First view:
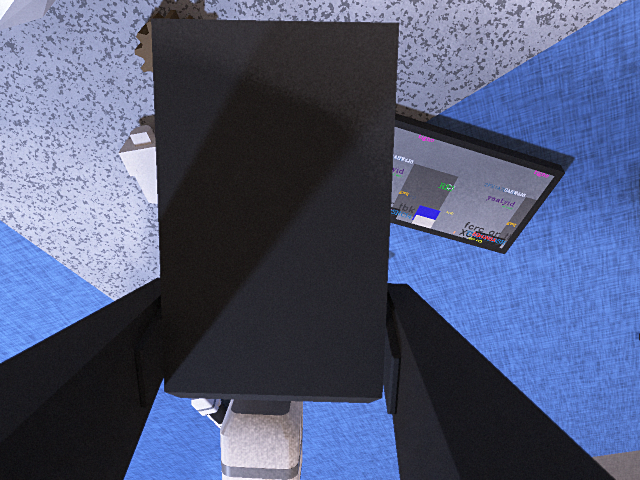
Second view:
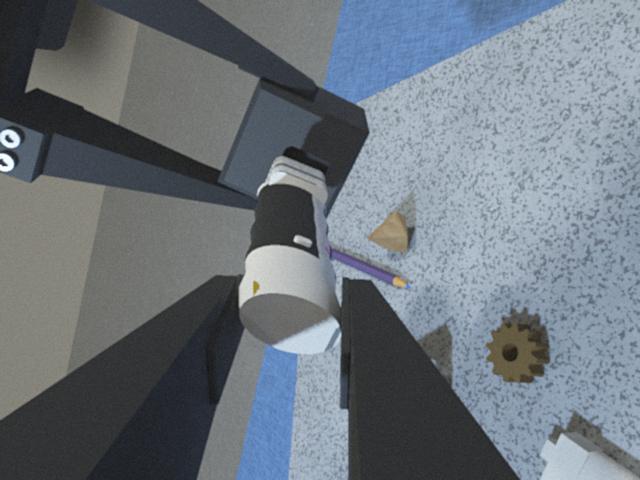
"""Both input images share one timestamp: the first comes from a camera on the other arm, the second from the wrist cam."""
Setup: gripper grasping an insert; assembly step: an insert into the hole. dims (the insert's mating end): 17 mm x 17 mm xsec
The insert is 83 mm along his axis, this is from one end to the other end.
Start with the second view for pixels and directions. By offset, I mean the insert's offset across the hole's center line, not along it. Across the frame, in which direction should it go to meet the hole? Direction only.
right

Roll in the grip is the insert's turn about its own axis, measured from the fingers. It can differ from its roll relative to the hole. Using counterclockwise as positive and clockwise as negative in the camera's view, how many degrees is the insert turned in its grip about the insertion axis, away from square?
-23°

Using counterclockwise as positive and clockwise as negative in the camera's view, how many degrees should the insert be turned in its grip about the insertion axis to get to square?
+23°

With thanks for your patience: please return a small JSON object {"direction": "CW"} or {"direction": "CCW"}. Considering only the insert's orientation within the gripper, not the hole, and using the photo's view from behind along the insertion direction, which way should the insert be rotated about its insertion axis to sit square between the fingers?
{"direction": "CCW"}

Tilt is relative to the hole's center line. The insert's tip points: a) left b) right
a

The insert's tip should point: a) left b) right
b
